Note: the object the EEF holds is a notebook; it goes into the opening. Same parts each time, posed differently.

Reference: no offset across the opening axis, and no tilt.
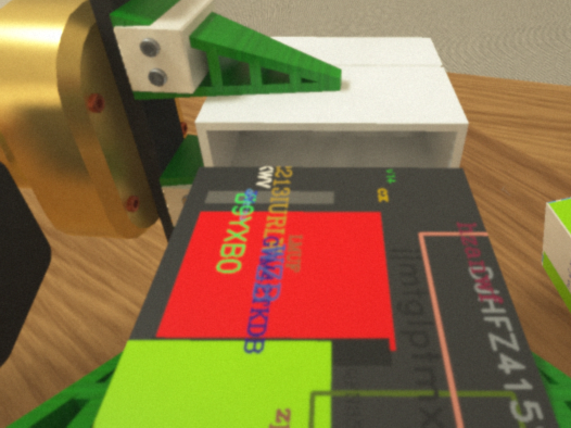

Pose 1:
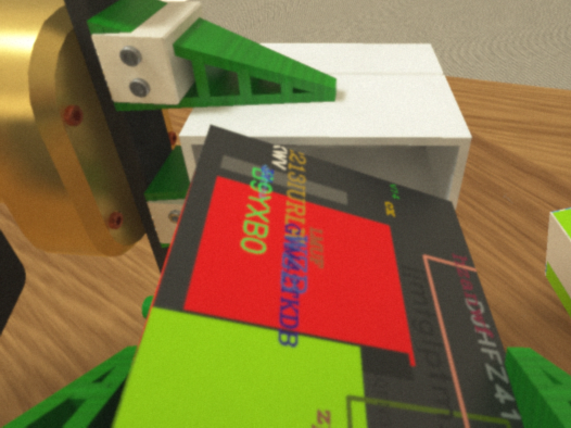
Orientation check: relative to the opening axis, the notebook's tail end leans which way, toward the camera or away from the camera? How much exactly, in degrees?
2 degrees away

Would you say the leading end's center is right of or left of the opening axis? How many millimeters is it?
0.4 mm left

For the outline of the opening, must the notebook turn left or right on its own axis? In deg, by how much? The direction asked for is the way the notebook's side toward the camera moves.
24 degrees left
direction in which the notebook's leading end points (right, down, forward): [-0.04, -0.62, 0.78]

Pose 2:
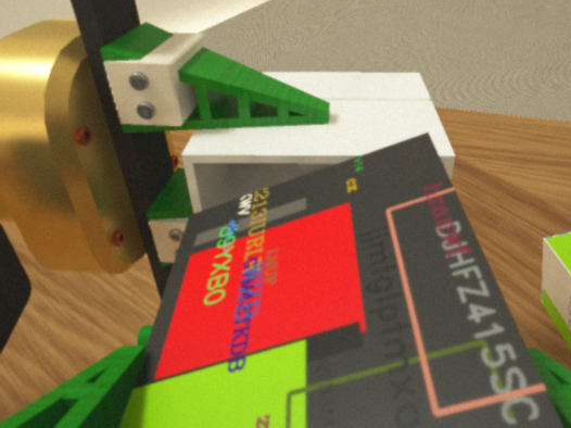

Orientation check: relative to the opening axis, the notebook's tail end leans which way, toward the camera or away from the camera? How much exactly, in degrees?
2 degrees away

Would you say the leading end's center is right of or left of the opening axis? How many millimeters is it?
0.1 mm right

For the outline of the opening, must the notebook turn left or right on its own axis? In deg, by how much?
21 degrees right
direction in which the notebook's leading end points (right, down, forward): [-0.06, -0.55, 0.83]

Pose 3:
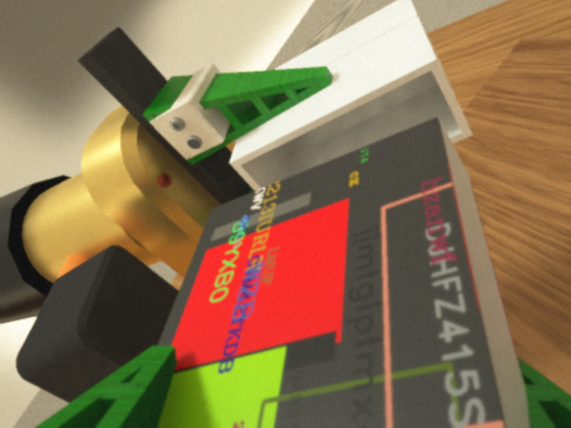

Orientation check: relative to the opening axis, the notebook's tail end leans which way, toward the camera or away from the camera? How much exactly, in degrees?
2 degrees away

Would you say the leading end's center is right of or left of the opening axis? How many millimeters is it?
3.7 mm left

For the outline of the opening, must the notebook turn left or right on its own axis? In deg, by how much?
0 degrees
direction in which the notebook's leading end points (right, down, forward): [0.06, -0.62, 0.78]

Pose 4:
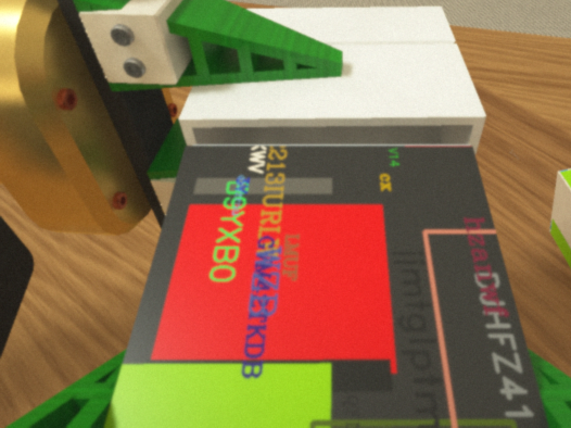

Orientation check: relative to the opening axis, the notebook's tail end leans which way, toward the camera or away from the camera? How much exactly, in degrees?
7 degrees away

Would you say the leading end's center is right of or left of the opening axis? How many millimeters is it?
0.8 mm left

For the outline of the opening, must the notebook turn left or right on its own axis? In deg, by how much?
1 degree left
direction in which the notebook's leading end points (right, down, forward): [0.00, -0.76, 0.65]

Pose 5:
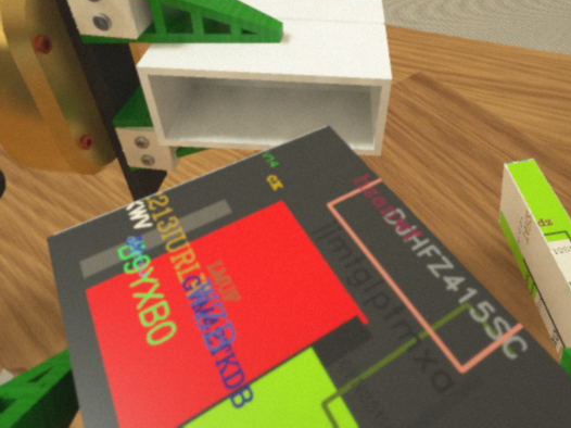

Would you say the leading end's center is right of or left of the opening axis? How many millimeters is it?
7.3 mm left

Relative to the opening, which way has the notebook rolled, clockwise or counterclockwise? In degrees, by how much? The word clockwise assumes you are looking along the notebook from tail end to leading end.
2 degrees counterclockwise
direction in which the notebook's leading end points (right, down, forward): [-0.54, -0.58, 0.61]

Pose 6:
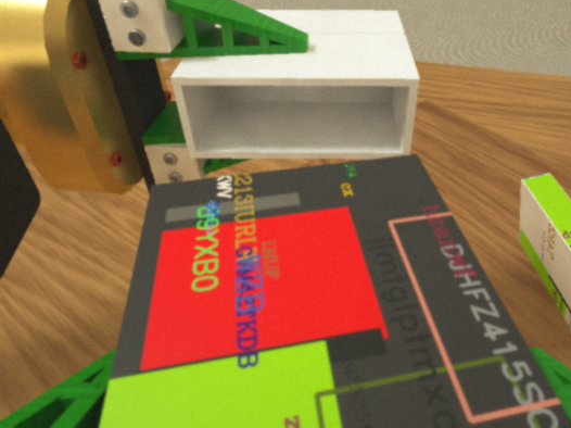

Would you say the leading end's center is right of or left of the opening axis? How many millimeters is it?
1.3 mm right

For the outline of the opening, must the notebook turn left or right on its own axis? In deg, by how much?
0 degrees
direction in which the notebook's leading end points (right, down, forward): [-0.19, -0.58, 0.79]

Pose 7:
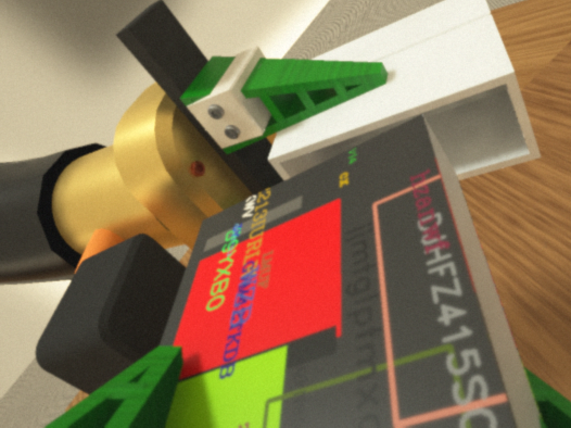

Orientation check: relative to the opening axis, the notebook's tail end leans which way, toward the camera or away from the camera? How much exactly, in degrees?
4 degrees toward

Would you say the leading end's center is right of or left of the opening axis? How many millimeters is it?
17.8 mm left

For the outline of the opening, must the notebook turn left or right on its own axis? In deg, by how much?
3 degrees right
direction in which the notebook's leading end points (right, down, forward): [0.00, -0.59, 0.81]
